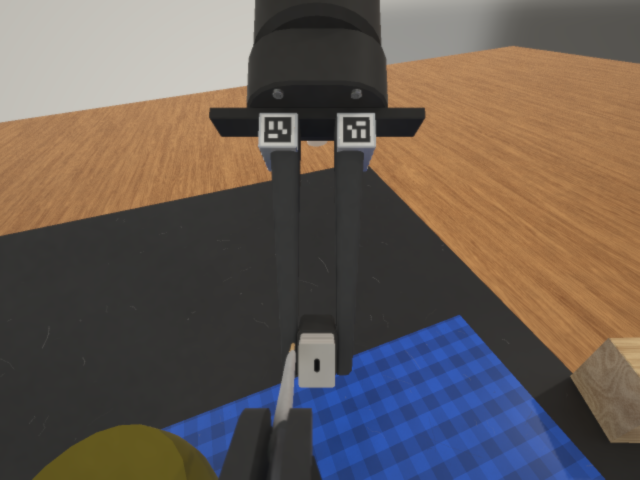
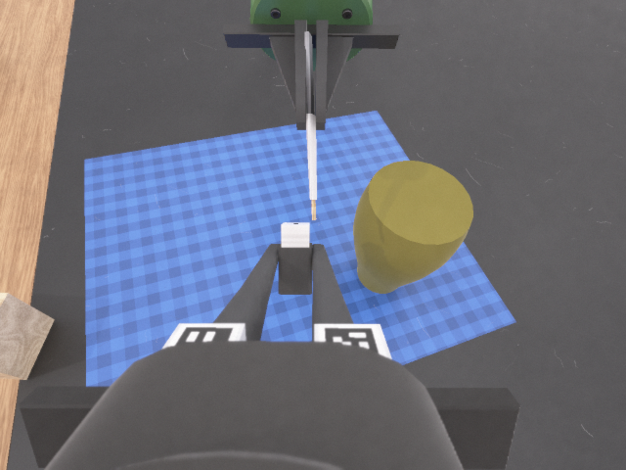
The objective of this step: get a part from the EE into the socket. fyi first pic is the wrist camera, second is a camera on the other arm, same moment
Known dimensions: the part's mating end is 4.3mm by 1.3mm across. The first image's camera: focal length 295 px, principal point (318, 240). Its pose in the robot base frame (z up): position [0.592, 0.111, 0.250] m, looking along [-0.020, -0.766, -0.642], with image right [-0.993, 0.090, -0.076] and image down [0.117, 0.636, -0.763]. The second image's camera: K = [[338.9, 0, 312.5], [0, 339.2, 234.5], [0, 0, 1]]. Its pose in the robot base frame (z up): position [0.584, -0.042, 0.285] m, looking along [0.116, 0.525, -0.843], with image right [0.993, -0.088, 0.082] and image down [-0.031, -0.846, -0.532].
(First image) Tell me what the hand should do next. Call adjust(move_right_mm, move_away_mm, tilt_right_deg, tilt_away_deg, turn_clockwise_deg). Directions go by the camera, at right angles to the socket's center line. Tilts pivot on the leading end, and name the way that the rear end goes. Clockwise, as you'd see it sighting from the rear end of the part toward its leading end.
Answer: adjust(10.1, 6.4, -2, 0, -16)
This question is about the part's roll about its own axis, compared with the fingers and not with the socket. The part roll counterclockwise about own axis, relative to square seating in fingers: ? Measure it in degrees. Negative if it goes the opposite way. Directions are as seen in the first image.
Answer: -16
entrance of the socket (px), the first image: (316, 365)
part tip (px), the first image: (292, 348)
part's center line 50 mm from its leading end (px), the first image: (279, 444)
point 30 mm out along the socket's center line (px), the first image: (316, 413)
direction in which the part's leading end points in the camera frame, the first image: [-0.04, -0.03, 1.00]
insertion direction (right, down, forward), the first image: [0.00, -0.03, 1.00]
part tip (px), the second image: (314, 220)
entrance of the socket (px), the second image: (295, 223)
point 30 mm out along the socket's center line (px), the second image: (295, 164)
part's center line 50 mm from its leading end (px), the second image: (310, 115)
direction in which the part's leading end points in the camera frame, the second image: [0.03, 0.99, 0.11]
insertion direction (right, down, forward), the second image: [-0.01, 0.99, 0.11]
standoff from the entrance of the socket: 2.4 mm
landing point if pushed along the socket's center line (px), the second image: (314, 224)
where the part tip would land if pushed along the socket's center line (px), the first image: (292, 346)
